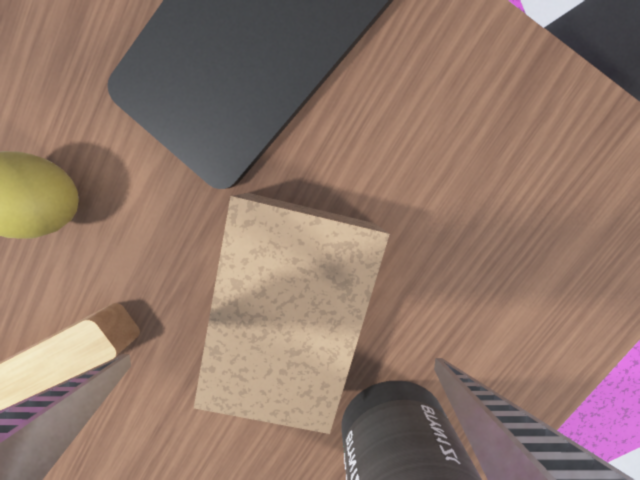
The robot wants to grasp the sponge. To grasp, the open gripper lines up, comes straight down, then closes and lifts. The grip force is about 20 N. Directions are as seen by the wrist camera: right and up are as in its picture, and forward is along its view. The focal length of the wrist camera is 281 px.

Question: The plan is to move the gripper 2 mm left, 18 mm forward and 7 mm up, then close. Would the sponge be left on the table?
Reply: Yes.
